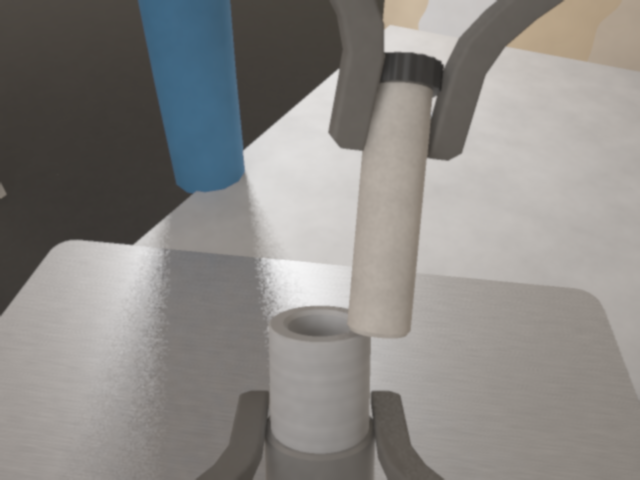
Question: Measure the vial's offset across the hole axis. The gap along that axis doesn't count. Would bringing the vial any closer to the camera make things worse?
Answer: Yes

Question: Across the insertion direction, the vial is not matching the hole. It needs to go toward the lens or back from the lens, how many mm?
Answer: Back from the lens, 7 mm.

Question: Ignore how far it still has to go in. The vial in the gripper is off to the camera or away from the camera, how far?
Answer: To the camera, 7 mm.

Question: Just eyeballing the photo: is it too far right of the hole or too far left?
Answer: It's too far right.

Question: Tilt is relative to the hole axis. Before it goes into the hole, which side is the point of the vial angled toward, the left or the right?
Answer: It's angled toward the left.

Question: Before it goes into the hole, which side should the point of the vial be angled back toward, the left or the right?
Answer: It should be angled back toward the right.

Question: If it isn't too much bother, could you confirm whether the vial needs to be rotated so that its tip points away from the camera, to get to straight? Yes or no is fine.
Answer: Yes

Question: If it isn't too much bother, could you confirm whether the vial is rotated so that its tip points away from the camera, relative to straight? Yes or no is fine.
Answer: No
